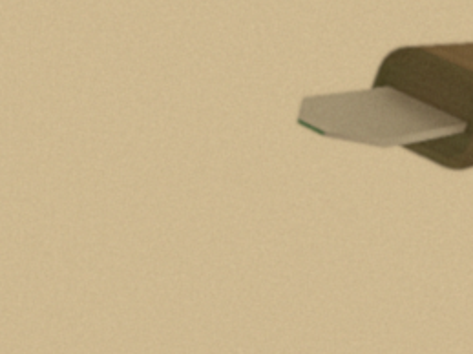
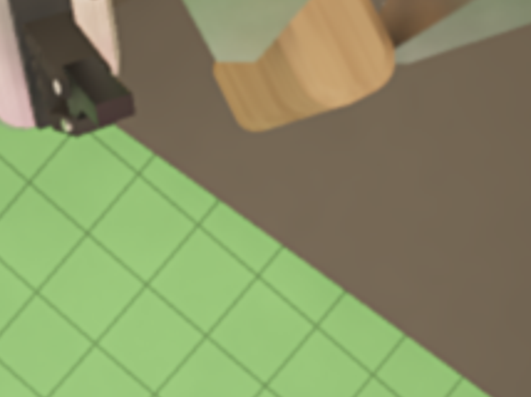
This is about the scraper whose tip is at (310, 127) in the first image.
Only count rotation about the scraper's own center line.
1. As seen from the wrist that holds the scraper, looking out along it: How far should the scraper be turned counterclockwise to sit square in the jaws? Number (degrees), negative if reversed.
-26
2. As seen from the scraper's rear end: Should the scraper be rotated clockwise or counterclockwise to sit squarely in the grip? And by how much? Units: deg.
Clockwise, 26 deg
